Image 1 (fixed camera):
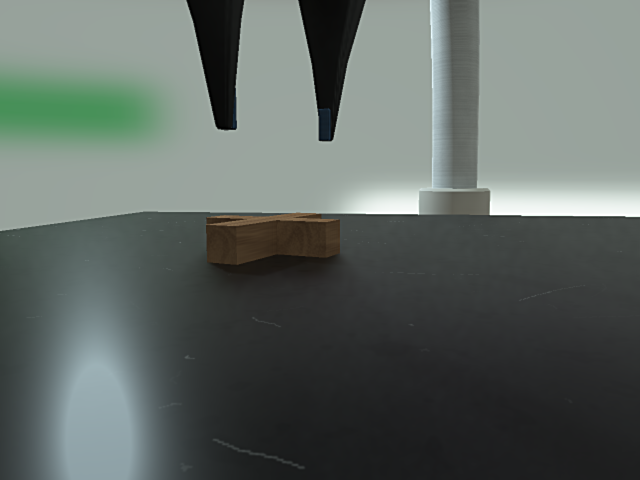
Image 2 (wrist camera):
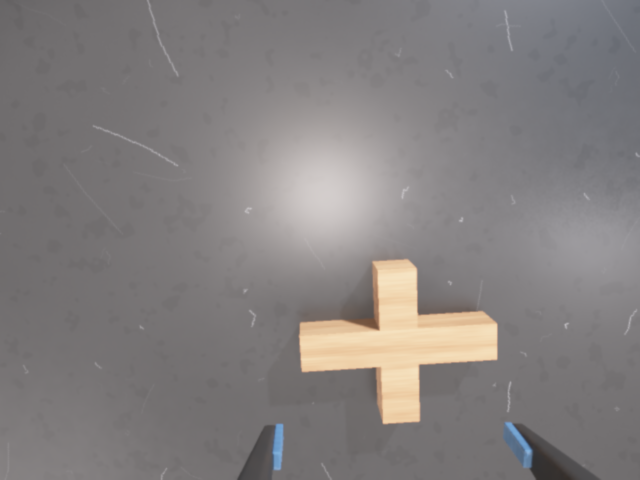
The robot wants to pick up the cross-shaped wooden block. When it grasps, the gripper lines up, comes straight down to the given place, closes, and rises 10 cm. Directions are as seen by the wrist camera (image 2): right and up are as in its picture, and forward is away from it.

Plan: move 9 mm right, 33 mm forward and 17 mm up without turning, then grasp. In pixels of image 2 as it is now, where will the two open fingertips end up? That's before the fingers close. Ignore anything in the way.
(313, 355) and (493, 354)

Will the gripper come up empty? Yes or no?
Yes

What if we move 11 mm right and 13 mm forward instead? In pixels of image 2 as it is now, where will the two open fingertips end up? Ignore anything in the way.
(316, 417) and (519, 416)

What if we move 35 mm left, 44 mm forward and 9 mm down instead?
(209, 410) and (381, 409)
